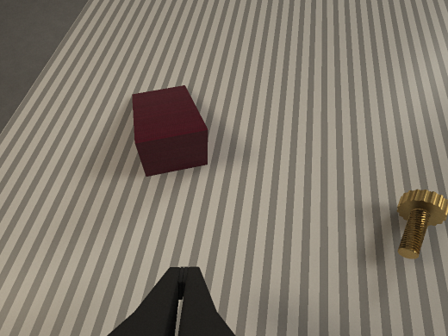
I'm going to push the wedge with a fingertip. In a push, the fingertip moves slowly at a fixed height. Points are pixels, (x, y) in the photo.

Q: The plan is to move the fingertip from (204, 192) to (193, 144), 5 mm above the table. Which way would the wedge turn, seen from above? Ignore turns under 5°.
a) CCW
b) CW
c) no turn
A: a

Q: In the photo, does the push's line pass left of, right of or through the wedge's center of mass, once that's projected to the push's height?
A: Right of it
